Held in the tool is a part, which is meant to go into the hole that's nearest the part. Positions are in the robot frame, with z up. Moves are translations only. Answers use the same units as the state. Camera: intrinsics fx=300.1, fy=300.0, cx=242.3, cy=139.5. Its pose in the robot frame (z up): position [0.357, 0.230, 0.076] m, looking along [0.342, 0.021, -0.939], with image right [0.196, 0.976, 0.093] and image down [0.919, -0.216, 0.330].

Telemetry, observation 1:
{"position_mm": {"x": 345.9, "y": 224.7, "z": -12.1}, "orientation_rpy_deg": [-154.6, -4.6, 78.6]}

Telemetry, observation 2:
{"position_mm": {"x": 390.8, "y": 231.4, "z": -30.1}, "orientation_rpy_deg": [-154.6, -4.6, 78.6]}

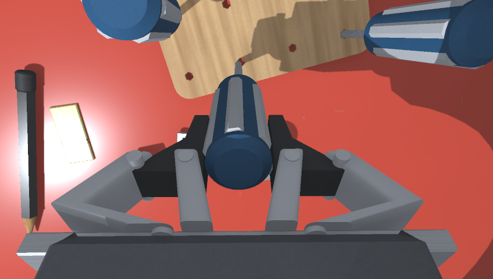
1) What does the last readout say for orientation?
[-154.6, -4.6, 78.6]

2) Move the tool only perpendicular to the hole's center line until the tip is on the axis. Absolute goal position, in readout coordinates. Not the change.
{"x": 390.4, "y": 233.5, "z": -30.1}
